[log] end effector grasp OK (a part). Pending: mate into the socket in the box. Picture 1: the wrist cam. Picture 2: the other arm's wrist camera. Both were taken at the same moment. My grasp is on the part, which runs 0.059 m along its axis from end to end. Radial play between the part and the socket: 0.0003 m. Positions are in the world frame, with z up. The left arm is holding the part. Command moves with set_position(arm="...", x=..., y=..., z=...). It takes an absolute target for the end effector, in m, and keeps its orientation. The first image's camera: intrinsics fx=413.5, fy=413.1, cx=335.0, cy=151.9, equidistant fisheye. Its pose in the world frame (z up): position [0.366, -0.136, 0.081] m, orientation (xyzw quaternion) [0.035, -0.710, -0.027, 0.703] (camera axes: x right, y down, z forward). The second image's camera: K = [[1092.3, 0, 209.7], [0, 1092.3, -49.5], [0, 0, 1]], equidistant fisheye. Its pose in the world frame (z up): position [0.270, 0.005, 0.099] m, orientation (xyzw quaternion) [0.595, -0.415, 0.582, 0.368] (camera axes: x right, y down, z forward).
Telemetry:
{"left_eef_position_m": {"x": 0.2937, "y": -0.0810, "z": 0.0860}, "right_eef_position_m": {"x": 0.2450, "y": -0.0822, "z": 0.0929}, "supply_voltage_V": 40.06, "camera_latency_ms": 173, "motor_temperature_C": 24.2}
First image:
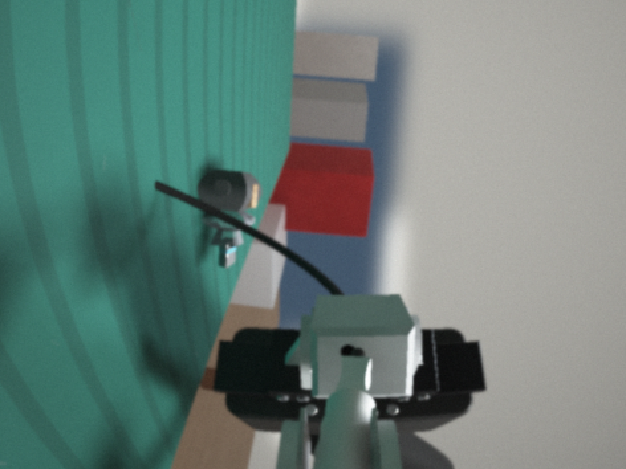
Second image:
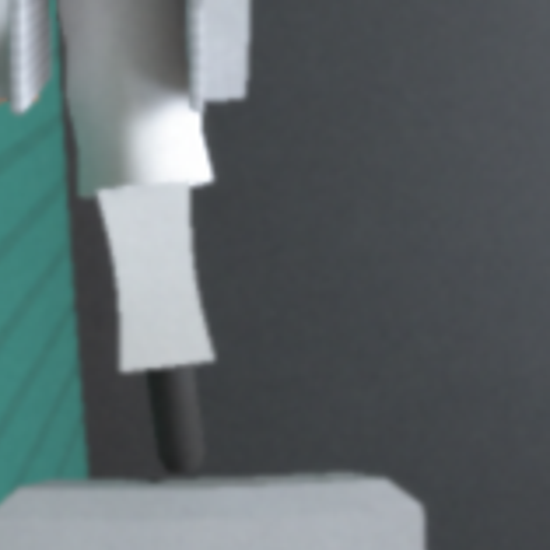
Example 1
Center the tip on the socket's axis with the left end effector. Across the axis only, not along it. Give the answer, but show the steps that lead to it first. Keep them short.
Now at {"x": 0.2937, "y": -0.0810, "z": 0.0860}
Move by {"x": 0.0000, "y": 0.0008, "z": -0.0028}
x: 0.2937 + 0.0000 = 0.2937
y: -0.0810 + 0.0008 = -0.0802
z: 0.0860 - 0.0028 = 0.0832
So: set_position(arm="left", x=0.2937, y=-0.0802, z=0.0832)
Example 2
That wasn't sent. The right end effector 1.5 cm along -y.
set_position(arm="right", x=0.2450, y=-0.0972, z=0.0929)
